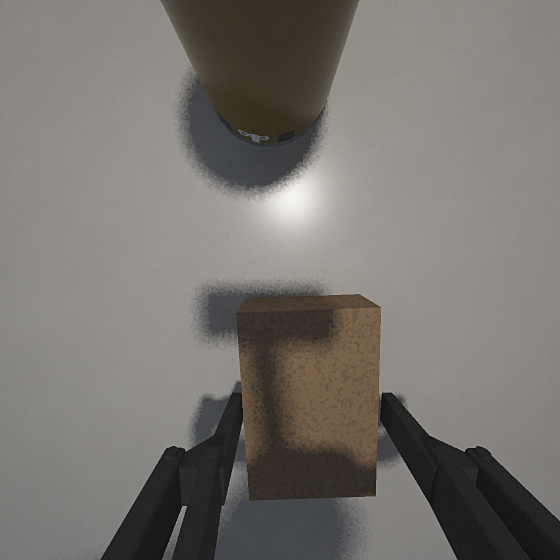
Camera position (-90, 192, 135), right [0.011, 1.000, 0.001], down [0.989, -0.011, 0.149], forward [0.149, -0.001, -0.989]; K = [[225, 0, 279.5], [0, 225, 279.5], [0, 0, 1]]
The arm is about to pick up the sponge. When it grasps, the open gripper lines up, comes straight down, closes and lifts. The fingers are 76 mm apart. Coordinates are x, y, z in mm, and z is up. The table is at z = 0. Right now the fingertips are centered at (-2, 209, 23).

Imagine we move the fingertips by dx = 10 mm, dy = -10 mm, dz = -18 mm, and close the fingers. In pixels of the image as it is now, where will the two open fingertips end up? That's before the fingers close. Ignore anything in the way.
(232, 400) and (352, 400)

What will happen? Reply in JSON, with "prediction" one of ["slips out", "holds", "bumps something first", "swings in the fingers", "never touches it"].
{"prediction": "bumps something first"}
